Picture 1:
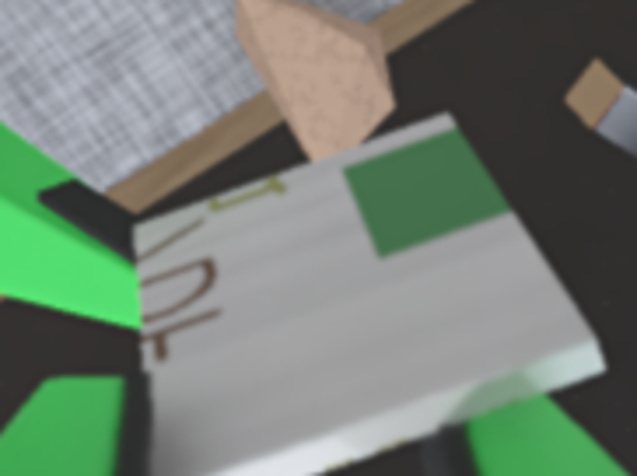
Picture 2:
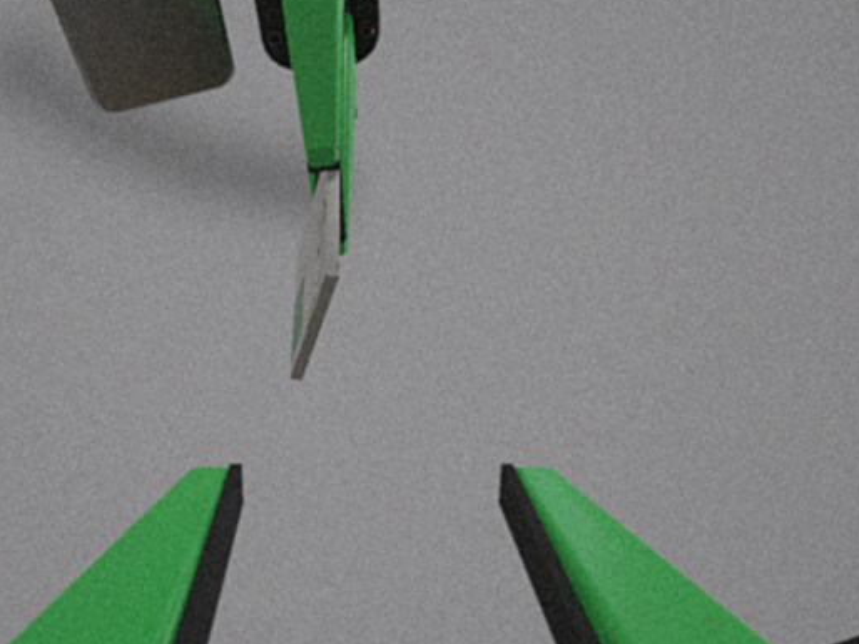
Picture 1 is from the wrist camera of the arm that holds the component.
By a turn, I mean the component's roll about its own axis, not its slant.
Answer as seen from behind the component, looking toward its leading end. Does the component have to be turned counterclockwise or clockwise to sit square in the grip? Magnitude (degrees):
Clockwise, 19 degrees
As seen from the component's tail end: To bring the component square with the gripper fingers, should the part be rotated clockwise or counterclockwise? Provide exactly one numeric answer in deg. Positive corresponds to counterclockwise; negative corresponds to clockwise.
-19
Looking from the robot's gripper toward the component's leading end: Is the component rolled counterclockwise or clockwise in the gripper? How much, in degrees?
Counterclockwise, 19 degrees
